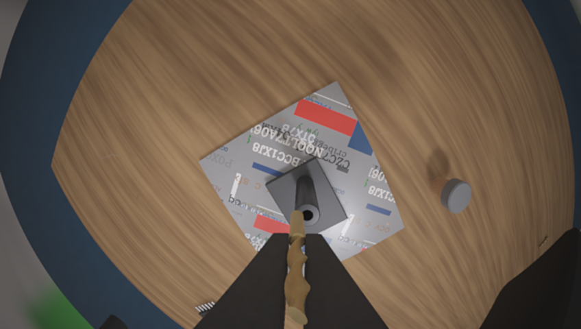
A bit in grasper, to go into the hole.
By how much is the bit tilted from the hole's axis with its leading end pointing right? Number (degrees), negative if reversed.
-1
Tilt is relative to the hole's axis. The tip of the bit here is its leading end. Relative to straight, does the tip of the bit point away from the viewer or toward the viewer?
away
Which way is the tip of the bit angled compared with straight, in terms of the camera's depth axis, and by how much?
Away from the camera, 8°
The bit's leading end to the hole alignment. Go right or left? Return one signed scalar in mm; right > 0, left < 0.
+4.2
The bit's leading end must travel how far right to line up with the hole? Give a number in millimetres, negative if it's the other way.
+4.2
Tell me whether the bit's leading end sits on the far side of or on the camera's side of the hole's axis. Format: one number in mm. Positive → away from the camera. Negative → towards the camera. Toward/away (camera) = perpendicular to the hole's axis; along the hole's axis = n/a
-1.9
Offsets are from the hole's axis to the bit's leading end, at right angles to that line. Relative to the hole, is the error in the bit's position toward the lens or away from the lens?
Toward the lens
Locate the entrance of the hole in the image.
[307, 215]
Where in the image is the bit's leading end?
[297, 215]
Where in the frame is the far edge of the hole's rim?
[307, 221]
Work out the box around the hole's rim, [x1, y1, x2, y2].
[301, 209, 313, 221]
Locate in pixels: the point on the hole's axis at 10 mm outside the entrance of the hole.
[308, 226]
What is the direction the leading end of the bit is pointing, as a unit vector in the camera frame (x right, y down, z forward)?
[0.04, -0.03, 1.00]
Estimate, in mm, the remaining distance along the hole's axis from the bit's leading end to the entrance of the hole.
4.0 mm
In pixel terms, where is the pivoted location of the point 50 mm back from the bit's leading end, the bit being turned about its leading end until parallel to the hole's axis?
[292, 319]
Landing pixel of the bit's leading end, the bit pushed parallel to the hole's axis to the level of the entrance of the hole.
[297, 211]
